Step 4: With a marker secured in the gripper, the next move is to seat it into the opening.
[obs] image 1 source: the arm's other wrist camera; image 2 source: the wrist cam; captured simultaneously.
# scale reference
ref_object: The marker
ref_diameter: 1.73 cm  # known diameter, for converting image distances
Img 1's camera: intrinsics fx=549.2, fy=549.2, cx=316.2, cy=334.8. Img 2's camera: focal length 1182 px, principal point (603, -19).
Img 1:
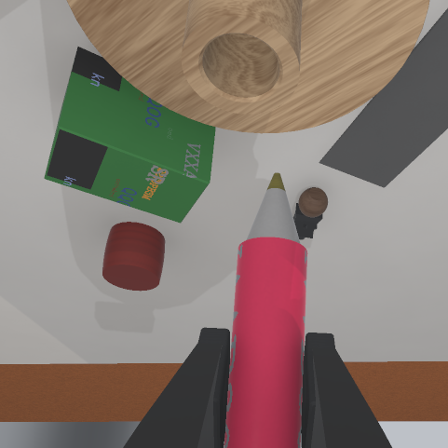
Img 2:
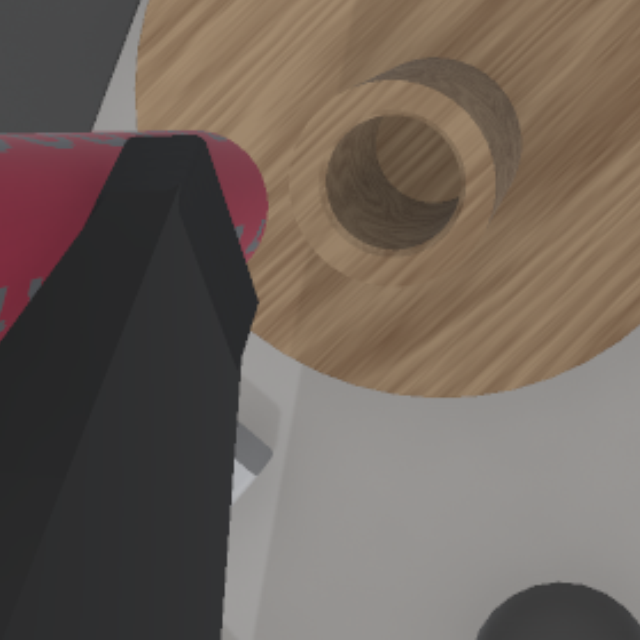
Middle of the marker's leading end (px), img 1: (277, 174)
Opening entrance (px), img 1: (241, 70)
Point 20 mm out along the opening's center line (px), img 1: (236, 127)
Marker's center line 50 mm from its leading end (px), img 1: (266, 363)
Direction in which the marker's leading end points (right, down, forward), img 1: [0.03, -0.97, 0.25]
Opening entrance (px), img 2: (392, 183)
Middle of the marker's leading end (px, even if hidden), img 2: (254, 197)
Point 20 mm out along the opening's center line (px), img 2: (360, 212)
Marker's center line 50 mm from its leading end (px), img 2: (61, 234)
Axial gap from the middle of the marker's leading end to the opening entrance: 30.0 mm
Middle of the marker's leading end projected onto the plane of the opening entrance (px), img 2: (318, 155)
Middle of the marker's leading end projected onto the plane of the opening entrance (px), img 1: (281, 87)

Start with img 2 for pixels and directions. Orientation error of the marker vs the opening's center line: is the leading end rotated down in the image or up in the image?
Down

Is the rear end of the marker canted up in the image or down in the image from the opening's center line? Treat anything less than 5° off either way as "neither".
Up

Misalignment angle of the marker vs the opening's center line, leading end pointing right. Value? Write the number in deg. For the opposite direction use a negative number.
0

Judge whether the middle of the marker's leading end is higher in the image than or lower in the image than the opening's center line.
Higher

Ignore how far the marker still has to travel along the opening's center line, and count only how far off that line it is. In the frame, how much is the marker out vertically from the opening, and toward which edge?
4.2 mm, toward the top edge

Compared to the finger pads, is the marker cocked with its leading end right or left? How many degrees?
0°
